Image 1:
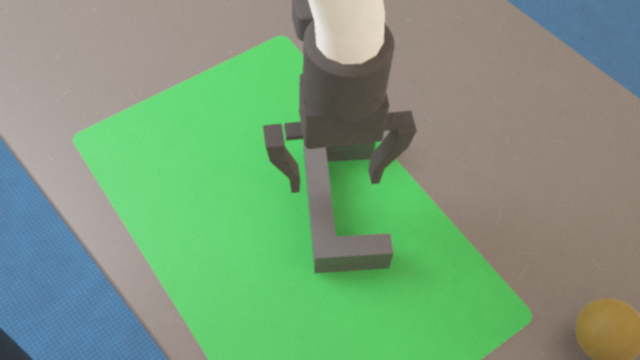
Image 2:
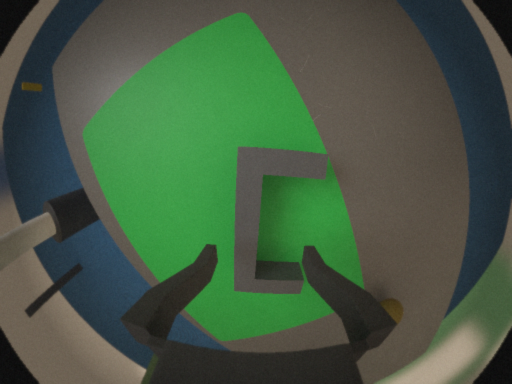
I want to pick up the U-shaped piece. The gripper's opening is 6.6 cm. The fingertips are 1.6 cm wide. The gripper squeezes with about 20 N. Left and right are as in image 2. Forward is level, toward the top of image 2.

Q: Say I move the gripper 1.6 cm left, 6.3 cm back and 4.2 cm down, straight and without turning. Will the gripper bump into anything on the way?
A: Yes

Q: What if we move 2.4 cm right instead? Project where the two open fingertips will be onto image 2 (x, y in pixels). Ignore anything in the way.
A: (248, 254) and (331, 252)

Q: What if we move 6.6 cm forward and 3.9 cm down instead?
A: (222, 161) and (299, 162)

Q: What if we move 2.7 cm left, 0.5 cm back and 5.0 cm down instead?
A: (203, 230) and (266, 232)
